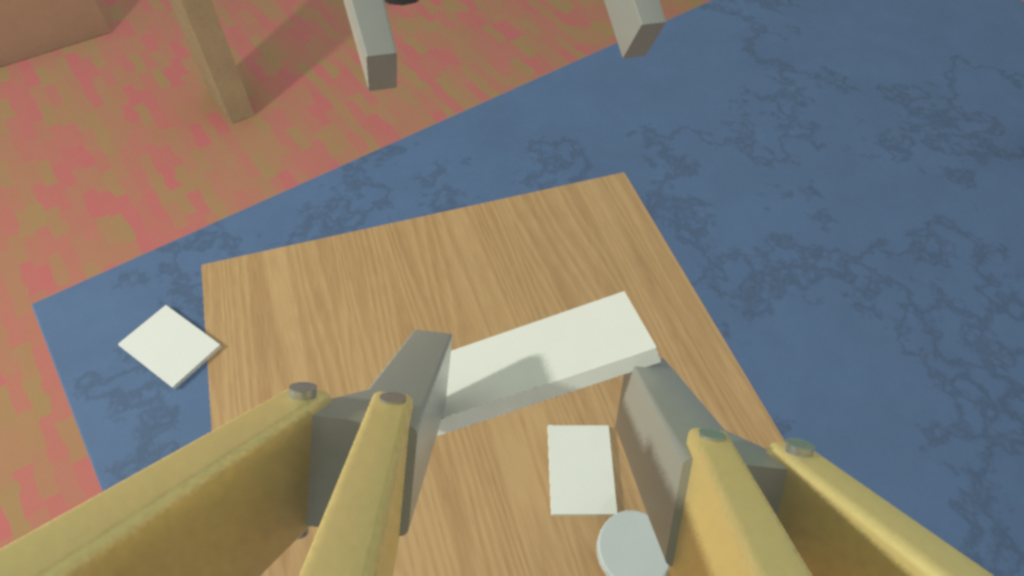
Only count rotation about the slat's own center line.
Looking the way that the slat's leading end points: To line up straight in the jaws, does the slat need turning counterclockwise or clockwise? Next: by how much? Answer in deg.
clockwise, 27 deg

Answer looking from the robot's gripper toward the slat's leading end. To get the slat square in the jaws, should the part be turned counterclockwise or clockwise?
clockwise

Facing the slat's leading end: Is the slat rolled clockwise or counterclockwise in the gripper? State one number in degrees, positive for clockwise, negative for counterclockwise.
27

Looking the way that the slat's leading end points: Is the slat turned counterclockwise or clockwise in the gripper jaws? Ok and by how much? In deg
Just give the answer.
counterclockwise, 27 deg

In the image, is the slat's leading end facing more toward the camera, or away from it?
away
